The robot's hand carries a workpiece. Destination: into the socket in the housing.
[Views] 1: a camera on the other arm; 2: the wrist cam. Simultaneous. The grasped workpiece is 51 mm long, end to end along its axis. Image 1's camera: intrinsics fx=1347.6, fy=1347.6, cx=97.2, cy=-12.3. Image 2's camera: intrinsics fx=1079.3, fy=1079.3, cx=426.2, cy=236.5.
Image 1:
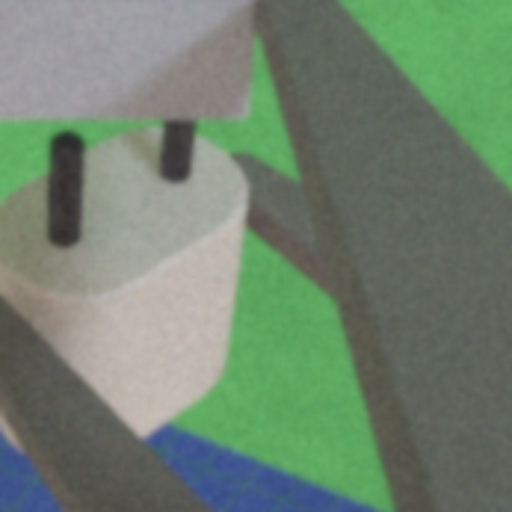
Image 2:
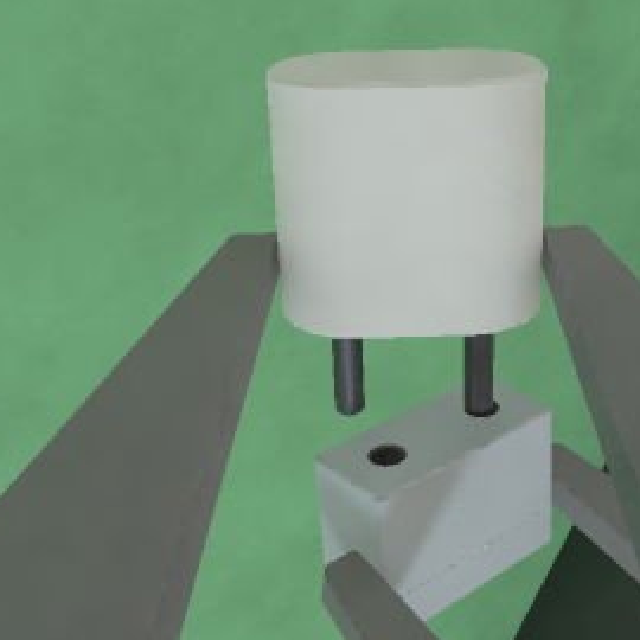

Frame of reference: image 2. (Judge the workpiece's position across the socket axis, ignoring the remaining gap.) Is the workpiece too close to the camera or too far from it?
Too close
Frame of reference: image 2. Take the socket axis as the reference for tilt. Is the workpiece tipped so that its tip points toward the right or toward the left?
Its tip points toward the left.
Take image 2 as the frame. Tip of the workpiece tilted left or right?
Left
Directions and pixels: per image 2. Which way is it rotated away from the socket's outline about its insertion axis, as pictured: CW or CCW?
CW
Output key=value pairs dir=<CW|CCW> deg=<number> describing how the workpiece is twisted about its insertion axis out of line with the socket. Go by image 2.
dir=CW deg=40
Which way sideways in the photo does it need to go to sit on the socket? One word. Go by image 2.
right
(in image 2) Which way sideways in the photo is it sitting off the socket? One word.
left
